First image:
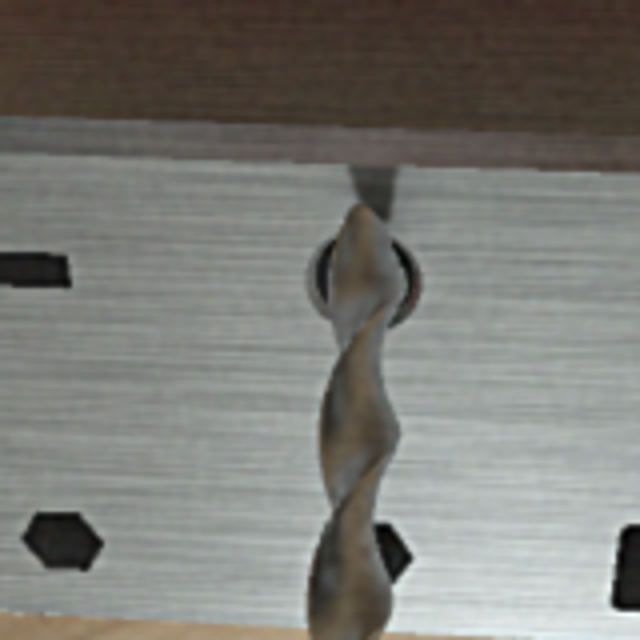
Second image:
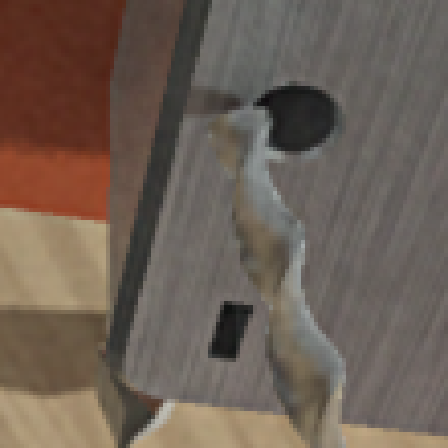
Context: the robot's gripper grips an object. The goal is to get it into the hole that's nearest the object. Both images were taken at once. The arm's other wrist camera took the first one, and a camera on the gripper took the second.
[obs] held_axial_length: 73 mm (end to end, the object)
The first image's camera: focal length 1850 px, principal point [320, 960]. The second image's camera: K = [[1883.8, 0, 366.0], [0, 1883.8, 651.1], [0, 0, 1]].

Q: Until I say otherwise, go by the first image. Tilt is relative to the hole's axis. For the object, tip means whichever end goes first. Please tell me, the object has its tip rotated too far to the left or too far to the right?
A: Too far to the left.
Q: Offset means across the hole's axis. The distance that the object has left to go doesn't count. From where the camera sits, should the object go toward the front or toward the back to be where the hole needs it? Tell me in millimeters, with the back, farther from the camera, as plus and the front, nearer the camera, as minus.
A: +5 mm
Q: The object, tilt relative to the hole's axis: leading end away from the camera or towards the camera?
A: Towards
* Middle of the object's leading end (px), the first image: [370, 234]
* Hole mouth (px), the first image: [363, 282]
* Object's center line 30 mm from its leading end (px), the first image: [352, 572]
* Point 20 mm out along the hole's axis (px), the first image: [339, 458]
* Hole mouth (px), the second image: [293, 124]
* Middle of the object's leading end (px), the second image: [238, 121]
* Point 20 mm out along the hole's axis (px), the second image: [304, 302]
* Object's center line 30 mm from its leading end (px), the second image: [315, 398]
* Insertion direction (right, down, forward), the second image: [-0.06, -0.84, 0.54]
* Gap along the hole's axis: 0.002 m
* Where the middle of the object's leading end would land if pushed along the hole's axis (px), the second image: [238, 108]
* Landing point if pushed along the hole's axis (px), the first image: [372, 221]
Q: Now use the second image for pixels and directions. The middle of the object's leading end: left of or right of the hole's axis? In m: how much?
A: Left, 0.004 m
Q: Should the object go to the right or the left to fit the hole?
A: It should go to the right.
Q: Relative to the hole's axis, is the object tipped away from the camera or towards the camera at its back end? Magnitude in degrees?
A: Away, 0.1°
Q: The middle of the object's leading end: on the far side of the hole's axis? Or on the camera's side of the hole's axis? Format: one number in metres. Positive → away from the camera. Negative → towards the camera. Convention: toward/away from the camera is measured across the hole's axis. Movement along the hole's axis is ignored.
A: -0.002
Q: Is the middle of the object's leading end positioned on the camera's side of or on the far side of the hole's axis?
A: Camera's side
